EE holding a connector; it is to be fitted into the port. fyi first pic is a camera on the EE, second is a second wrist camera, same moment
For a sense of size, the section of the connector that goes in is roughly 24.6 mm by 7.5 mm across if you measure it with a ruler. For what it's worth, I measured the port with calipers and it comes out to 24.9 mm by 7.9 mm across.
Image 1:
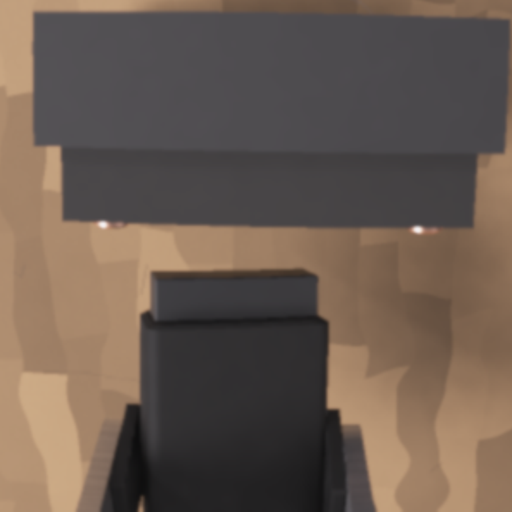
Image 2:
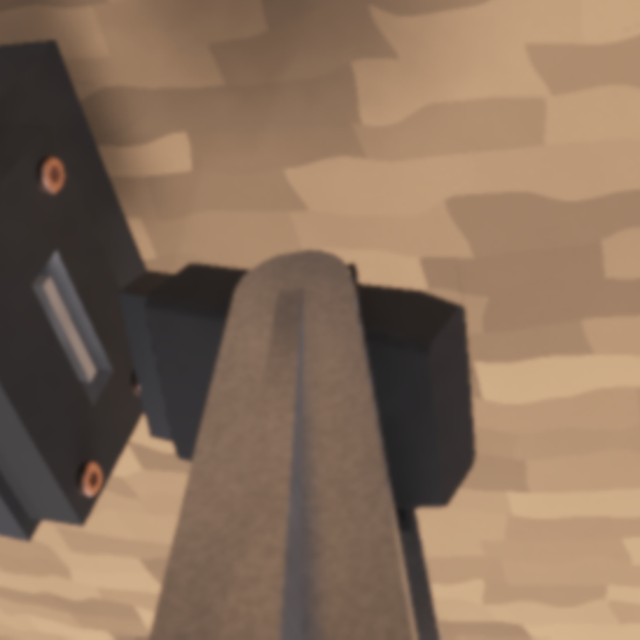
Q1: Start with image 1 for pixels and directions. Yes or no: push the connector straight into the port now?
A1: No. Tilt the connector's rear end 9° away from the camera, pivoting on its tip. Roll it 15° counterclockwise, as seen from its rear end. Shift the connector 3.3 mm right and 0.8 mm away from the camera. Then guide it straight in.
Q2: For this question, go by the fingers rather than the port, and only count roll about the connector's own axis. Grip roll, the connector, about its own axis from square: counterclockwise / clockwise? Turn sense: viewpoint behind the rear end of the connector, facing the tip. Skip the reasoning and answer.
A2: Clockwise
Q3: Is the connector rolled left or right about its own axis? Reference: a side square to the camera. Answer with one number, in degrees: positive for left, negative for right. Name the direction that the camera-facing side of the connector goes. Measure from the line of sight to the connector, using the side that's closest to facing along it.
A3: -12
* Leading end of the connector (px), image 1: (233, 273)
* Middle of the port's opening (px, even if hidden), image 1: (256, 195)
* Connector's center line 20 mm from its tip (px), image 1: (232, 399)
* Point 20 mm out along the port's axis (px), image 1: (254, 320)
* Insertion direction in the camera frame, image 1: [0.02, -1.00, -0.10]
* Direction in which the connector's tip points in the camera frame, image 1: [0.01, -1.00, 0.07]
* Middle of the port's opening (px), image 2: (74, 330)
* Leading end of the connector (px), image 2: (147, 355)
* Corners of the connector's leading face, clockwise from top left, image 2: (116, 291), (147, 269), (177, 412), (148, 437)
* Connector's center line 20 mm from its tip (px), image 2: (263, 377)
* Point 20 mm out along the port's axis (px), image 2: (191, 336)
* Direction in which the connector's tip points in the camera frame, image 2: [-0.88, -0.02, 0.47]
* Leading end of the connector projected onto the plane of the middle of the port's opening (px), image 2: (80, 350)
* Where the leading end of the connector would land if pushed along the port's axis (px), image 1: (234, 196)
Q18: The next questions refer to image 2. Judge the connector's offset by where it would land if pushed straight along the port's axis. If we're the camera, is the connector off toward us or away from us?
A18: away from us
